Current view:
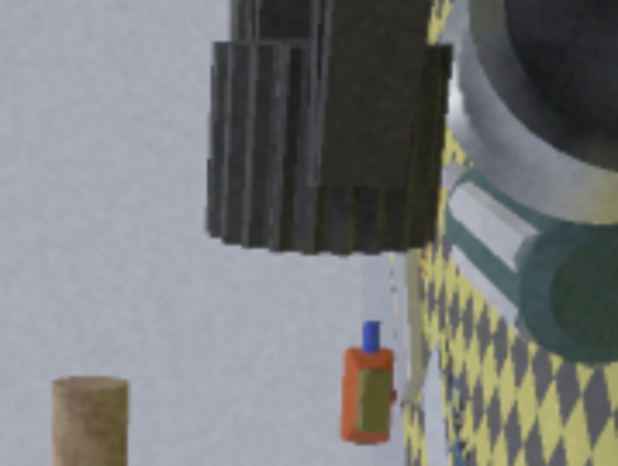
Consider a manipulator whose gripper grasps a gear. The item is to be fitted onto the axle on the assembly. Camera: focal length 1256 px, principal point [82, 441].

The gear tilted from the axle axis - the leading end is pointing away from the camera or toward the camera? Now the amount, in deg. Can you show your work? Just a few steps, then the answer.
If it were straight, the gear would be seen about 87° from end-on
It's seen about 80° from end-on
Its tail end leans 87 - 80 = 7° toward the camera, so its leading end points away from the camera
Answer: Away, 7°
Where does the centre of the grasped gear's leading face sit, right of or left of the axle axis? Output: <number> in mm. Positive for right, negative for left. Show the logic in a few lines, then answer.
Leading end at [318, 234], axle at [90, 382]
Gap along the axis ≈ 15.3 mm
Pushed straight on, it lands at [313, 378]
Its miss has a component of 222.5 px right
Scale that way ≈ 9.39 px/mm
Offset = 222.5 / 9.39 = 23.7 mm
Answer: 23.7
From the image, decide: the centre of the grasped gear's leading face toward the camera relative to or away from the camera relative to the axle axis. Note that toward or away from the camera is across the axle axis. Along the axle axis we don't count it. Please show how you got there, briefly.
Leading end at [318, 234], axle at [90, 382]
Gap along the axis ≈ 15.3 mm
Pushed straight on, it lands at [313, 378]
Its miss has a component of 7.2 px away from the camera
Scale that way ≈ 1.61 px/mm
Offset = 7.2 / 1.61 = 4.5 mm
Answer: Away
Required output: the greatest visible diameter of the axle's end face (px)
76 px
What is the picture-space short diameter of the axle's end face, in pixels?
13 px
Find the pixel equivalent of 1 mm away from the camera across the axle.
1.8
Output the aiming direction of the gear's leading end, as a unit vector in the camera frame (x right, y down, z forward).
[0.00, 0.94, 0.33]
